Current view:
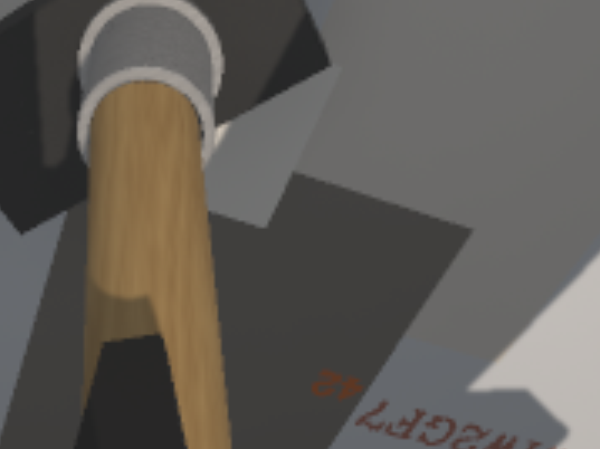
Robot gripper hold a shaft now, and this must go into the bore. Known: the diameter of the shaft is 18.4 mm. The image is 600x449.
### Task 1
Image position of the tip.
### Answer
(144, 132)

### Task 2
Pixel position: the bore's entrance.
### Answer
(146, 136)

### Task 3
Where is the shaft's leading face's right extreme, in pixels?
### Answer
(198, 134)

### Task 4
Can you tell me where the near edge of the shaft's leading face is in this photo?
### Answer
(148, 81)

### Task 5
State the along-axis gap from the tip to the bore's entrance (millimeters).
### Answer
1.3 mm

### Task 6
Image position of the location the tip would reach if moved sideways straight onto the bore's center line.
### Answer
(145, 140)

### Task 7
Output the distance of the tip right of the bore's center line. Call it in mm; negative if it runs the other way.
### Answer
-0.3

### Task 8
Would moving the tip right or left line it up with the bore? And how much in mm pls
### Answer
right, 0.3 mm

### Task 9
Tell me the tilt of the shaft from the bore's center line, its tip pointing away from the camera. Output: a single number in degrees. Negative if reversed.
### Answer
-6

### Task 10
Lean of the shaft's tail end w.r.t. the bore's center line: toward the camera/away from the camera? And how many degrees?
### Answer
away, 6°

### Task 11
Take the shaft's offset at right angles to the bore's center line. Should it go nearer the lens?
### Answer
No

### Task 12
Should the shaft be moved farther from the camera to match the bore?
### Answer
Yes

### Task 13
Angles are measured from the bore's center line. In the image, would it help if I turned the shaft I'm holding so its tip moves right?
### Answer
Yes

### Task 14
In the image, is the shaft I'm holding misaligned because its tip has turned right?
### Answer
No
